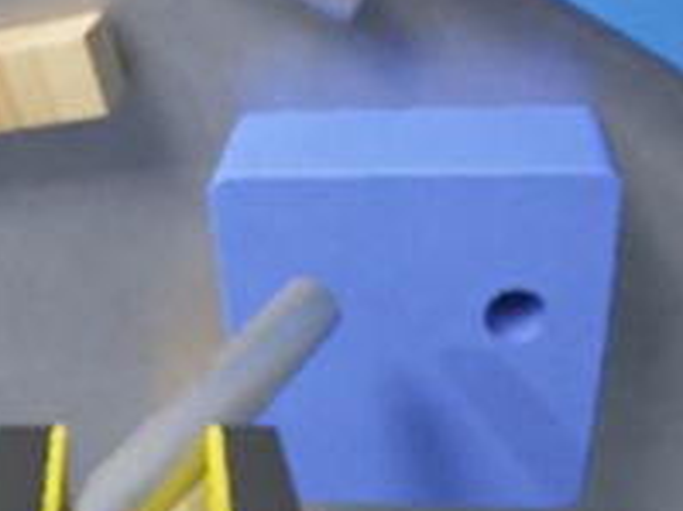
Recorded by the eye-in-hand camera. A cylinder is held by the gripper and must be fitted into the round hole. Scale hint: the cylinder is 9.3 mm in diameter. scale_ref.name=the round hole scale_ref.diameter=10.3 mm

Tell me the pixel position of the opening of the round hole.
(515, 316)

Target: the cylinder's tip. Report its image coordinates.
(313, 304)

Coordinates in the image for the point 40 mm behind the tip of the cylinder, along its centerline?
(139, 487)

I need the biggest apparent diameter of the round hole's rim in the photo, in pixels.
65 px

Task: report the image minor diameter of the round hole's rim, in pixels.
53 px

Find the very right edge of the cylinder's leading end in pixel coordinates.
(338, 311)

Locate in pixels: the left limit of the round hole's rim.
(483, 314)

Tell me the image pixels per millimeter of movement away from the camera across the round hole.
5.2

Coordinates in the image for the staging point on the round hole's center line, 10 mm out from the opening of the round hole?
(518, 356)

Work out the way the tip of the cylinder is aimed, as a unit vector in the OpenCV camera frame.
[0.60, -0.45, 0.66]

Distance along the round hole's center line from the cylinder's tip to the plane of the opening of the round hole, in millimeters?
16.4 mm

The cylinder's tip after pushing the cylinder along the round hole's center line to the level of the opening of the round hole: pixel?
(327, 241)

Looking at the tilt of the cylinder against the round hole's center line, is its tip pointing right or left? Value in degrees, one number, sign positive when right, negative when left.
+21

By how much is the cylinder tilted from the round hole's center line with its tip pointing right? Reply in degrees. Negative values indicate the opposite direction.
+21

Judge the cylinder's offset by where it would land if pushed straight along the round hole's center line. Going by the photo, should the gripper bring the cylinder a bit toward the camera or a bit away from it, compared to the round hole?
A bit away from the camera, 12.2 mm.

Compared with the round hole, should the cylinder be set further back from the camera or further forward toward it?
Further back
